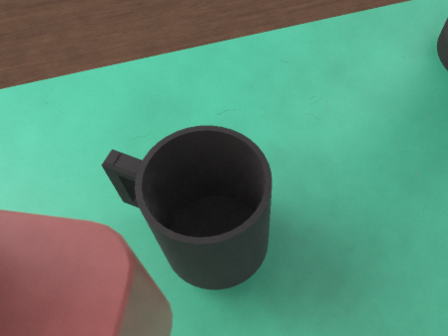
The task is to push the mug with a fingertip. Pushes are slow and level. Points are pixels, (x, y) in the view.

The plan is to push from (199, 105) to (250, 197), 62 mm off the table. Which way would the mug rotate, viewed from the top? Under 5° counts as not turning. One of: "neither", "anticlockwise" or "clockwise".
clockwise
